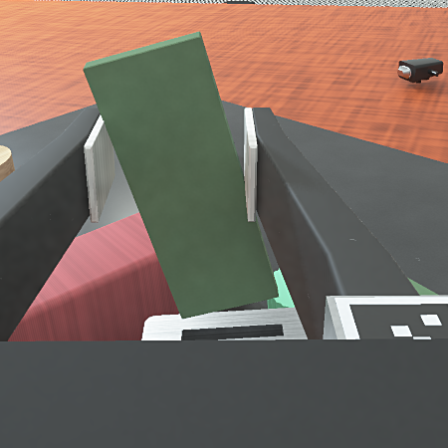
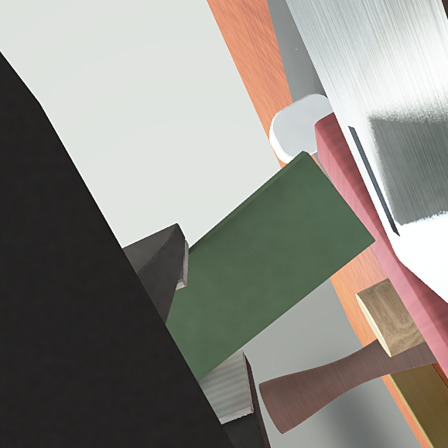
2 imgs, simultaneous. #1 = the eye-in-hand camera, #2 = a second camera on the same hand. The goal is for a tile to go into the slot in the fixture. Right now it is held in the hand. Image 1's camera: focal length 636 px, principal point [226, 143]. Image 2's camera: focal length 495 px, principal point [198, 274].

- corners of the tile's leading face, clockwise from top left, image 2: [303, 150], [308, 152], [376, 240], [369, 235]
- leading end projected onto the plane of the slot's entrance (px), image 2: [370, 180]
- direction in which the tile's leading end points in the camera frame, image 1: [0.27, 0.86, 0.43]
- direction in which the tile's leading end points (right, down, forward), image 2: [0.75, -0.63, -0.18]
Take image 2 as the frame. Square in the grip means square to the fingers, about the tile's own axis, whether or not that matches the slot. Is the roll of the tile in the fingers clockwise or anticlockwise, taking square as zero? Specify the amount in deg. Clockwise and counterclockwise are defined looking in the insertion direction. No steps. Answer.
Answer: 1° anticlockwise
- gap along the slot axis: 8 mm
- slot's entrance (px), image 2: [374, 182]
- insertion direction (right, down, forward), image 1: [0.07, 0.92, 0.39]
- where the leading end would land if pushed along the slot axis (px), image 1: [231, 325]
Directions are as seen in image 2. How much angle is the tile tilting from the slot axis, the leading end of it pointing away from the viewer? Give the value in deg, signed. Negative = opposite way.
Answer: -1
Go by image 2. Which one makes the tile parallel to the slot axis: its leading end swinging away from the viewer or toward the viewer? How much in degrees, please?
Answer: 1° away
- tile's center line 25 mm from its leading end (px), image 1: [204, 230]
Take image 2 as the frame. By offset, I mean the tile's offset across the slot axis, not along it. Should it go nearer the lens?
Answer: Yes
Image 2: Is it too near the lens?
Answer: No
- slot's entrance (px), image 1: [232, 332]
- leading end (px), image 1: [230, 303]
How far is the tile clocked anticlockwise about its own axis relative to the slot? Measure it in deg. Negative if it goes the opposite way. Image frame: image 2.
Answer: 0
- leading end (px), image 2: [340, 196]
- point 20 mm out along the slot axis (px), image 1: [227, 271]
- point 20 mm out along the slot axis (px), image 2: [294, 225]
